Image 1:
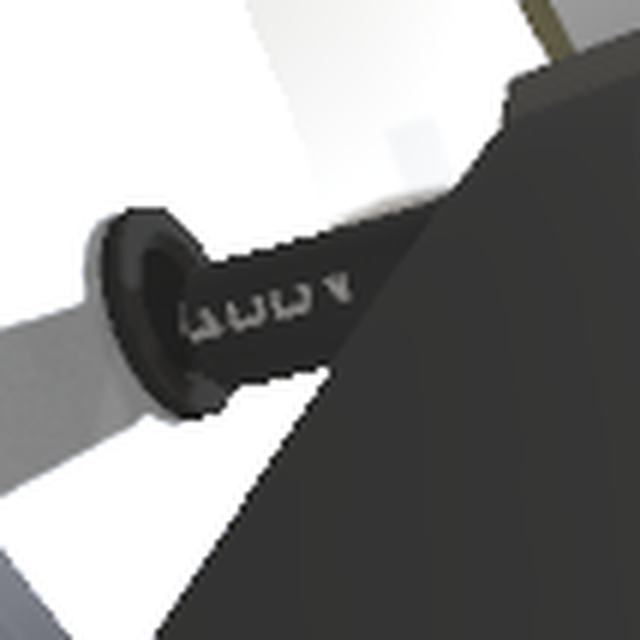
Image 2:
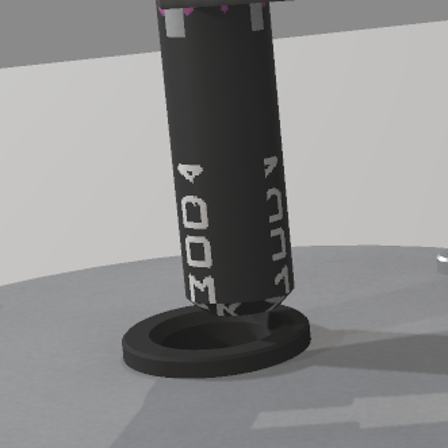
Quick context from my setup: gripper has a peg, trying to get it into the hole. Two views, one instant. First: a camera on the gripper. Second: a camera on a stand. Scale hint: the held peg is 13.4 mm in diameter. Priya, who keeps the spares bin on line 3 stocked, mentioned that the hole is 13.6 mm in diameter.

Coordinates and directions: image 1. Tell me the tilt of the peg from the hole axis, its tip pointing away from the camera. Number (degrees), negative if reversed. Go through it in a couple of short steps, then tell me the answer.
Tip at [200, 332]
10 mm back along its center line: [288, 309]
If it were straight, that would be at [284, 302]
The difference has a component of 1.3 px further from the camera
At about 3.98 px/mm, that's 1.3 / 3.98 = 0.3 mm
Its back end leans asin(0.3 / 10) = 2° that way, so its tip points nearer to the camera
Answer: -2
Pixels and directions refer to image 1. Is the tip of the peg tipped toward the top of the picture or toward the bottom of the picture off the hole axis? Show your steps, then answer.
Tip at [200, 332]
10 mm back along its center line: [288, 309]
If it were straight, that would be at [284, 302]
The difference has a component of 7.5 px toward the bottom of the picture
At about 10.09 px/mm, that's 7.5 / 10.09 = 0.7 mm
Its back end leans asin(0.7 / 10) = 4° that way, so its tip points toward the top of the picture
Answer: up
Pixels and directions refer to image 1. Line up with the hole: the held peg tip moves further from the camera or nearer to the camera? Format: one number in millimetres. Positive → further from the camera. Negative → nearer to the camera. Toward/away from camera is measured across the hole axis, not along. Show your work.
Image 1: tip at [200, 332], hole at [183, 307]
Image 2: tip at [241, 307], hole at [215, 328]
Let g be the gap along the axis, d the offset away from image 1's camera, and s the offset downward in image 1
s ≈ 2.9 mm
In image 1 it looks 0.7 mm out along the axis: 0.89 g + 0.45 d = 0.7
In image 2 it looks 3.5 mm across the axis (right is positive): -0.86 d + 0.52 s = 3.5
Solving: g = 2.0 mm, d = -2.3 mm
Answer: 2.3
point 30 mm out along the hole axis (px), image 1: [444, 215]
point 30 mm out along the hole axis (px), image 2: [189, 88]
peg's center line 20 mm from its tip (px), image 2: [226, 147]
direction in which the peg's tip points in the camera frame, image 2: [0.07, 0.97, 0.24]
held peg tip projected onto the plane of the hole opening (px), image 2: [243, 322]
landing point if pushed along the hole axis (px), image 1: [183, 337]
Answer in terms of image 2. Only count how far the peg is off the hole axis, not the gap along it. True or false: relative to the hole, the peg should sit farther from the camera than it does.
False
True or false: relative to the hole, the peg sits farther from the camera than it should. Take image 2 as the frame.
True
